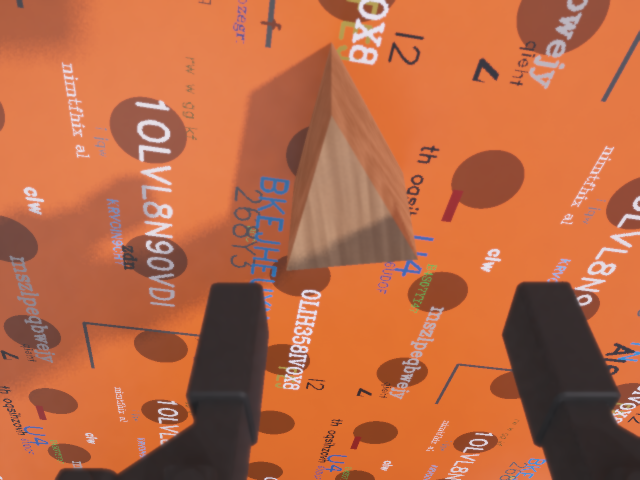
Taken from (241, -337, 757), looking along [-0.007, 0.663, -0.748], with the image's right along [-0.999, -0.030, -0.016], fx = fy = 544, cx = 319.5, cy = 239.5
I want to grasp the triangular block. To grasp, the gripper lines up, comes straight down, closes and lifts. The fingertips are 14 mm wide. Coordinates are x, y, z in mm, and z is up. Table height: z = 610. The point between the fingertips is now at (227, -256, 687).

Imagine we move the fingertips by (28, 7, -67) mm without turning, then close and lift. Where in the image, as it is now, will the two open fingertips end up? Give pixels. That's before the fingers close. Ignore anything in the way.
(194, 151) and (352, 149)

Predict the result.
A finger hits the triangular block on the way in.

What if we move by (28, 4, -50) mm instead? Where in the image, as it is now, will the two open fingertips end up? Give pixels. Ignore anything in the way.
(179, 177) and (354, 175)

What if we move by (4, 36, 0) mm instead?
(254, 408) and (451, 409)

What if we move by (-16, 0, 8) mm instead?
(346, 345) and (603, 345)

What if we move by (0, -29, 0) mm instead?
(260, 190) and (555, 187)
